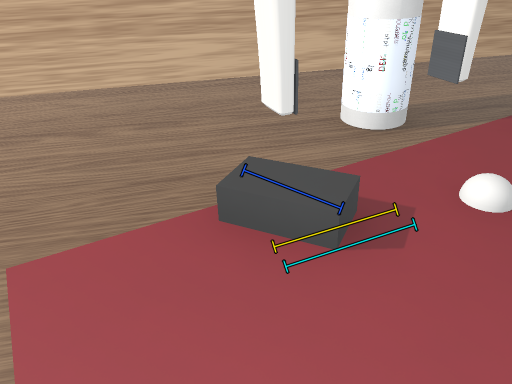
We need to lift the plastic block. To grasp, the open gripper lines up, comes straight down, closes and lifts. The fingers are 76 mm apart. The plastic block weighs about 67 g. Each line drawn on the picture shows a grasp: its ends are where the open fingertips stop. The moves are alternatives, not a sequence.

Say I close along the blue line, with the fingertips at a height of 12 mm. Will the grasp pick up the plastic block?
No.

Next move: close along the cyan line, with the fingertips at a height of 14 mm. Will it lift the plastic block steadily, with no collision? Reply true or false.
false
